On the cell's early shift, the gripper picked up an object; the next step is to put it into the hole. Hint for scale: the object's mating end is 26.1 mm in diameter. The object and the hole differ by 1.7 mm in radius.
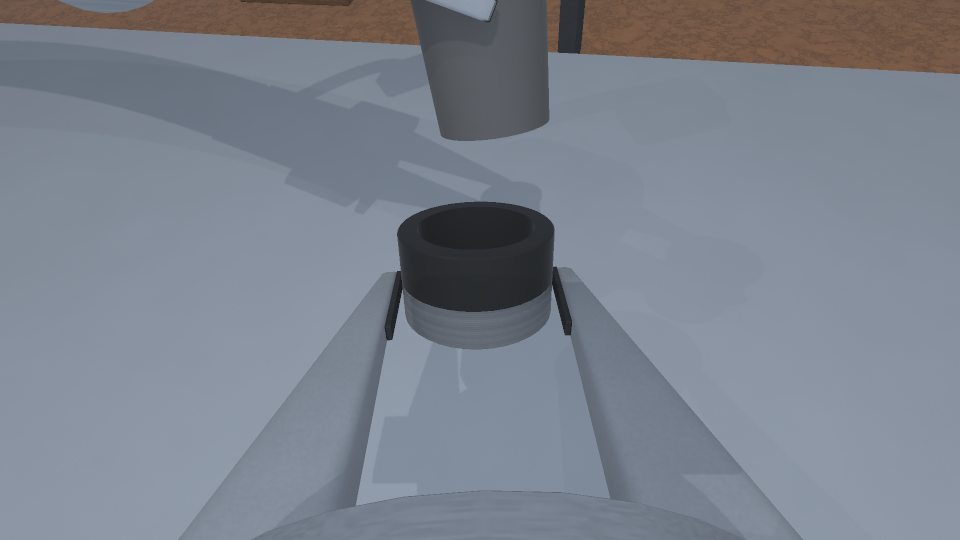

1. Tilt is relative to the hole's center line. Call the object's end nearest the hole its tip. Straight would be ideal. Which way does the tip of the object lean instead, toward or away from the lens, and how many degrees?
Away from the lens, 2°

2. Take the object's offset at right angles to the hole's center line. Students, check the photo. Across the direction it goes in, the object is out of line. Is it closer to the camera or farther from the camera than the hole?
Farther

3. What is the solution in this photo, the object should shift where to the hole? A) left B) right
A

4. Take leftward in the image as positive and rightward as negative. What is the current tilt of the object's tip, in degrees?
-7°
